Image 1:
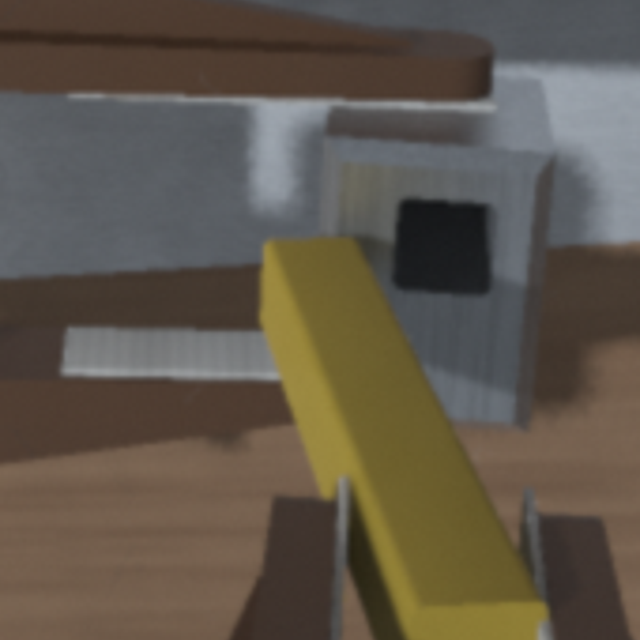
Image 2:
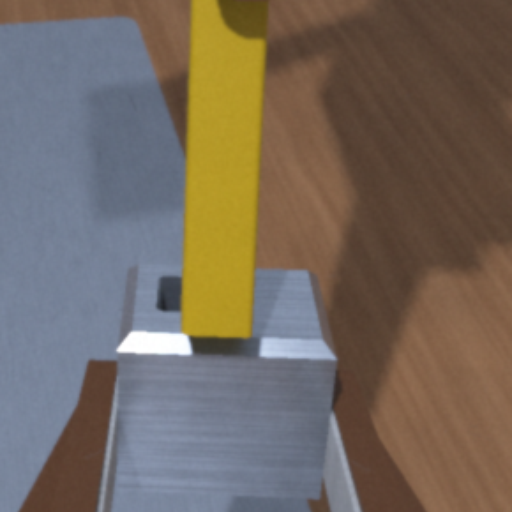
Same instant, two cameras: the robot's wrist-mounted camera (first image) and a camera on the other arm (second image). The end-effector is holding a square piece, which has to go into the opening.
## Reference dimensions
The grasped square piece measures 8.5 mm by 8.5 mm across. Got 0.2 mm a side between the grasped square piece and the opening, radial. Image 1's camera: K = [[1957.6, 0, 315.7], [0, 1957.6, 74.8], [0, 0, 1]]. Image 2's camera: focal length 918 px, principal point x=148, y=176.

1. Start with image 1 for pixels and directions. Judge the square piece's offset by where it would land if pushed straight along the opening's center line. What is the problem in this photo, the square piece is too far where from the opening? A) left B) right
A
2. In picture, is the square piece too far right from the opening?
No
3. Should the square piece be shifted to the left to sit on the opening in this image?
No
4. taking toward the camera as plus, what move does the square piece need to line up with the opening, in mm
+3.0 mm
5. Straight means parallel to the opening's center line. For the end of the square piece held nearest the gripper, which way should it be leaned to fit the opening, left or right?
left
